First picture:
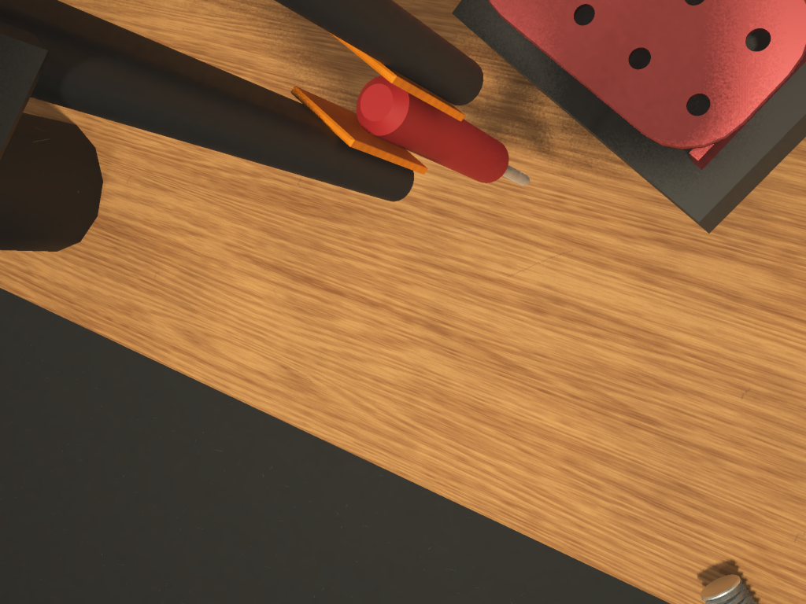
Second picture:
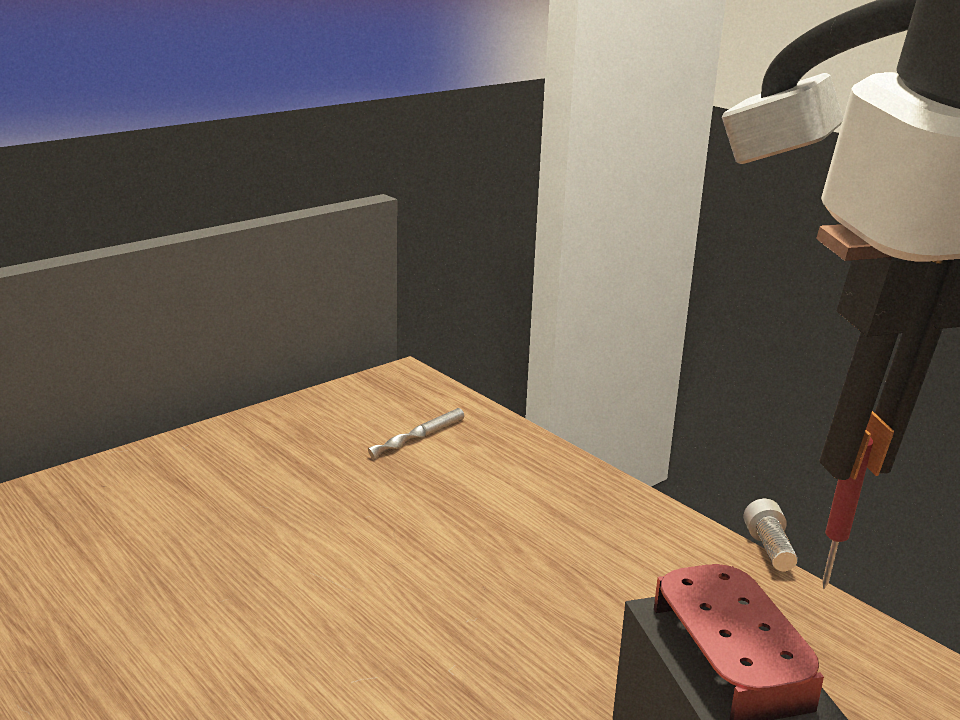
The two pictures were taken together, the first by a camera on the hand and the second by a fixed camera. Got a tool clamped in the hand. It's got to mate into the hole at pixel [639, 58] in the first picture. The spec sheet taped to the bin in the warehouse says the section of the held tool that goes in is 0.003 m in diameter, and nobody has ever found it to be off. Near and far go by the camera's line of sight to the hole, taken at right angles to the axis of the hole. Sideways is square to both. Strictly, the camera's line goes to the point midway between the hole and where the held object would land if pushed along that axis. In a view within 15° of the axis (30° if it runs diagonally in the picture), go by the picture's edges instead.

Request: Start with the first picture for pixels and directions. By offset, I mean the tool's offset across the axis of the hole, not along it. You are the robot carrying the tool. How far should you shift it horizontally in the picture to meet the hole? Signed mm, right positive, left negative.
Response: +28 mm
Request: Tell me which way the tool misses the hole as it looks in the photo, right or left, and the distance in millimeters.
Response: Left, 28 millimeters
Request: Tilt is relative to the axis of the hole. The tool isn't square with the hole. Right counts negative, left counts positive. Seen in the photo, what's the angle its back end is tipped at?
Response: 2°
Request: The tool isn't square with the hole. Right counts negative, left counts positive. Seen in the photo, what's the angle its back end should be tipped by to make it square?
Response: -2°
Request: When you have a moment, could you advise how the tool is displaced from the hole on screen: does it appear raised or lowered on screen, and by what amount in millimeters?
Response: Lowered, 30 mm
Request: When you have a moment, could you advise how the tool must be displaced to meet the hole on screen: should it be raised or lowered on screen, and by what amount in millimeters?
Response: Raised, 30 mm
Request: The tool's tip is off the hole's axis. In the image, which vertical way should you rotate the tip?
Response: Up
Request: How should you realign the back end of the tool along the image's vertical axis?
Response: Tilt it down
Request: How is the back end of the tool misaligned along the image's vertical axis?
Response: Tilted up
